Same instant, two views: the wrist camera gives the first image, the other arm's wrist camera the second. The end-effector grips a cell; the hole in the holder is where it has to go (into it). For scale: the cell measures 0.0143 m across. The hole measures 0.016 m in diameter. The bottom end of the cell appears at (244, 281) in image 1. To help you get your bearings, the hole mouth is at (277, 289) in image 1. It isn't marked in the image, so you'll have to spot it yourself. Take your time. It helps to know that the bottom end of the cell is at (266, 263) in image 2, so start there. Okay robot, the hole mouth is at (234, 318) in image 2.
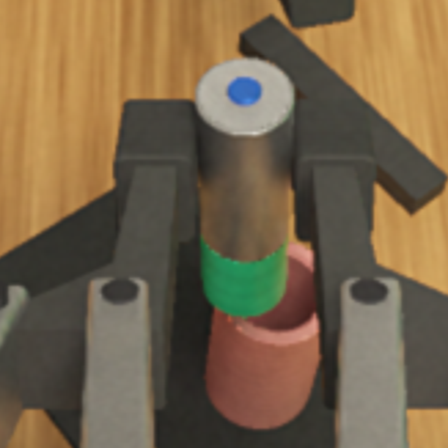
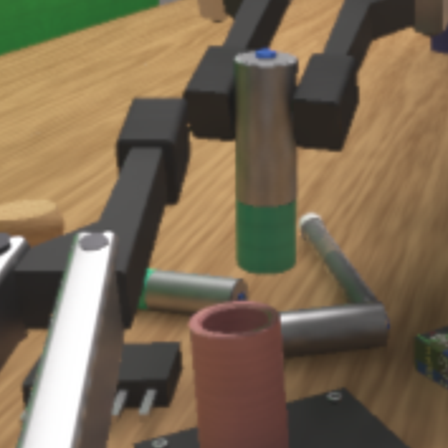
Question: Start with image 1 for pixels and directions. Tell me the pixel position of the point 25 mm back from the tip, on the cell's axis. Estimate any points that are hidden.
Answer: (244, 196)

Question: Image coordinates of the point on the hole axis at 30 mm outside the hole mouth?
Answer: (296, 200)

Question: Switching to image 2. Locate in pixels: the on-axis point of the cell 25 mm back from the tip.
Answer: (266, 163)

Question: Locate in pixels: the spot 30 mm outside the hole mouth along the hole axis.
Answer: (225, 196)

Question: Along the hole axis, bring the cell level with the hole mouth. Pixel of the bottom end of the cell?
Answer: (269, 310)

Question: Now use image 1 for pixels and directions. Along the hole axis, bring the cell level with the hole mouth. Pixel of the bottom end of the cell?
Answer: (238, 314)

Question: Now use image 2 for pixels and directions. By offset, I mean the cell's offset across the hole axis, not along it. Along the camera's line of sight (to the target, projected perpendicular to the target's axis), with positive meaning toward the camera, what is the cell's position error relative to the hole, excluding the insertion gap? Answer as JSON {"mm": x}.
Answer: {"mm": -2.7}

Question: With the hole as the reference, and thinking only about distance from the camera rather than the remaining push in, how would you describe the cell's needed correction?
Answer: Closer to the camera

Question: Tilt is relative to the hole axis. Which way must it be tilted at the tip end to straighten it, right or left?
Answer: right

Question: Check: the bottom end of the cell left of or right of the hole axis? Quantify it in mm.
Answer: 8.4 mm right

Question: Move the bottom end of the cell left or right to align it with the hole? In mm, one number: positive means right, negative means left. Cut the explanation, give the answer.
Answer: -8.4

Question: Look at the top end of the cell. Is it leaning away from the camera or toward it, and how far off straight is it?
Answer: Toward the camera, 4 degrees

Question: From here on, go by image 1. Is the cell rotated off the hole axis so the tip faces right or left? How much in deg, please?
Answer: 5 degrees right
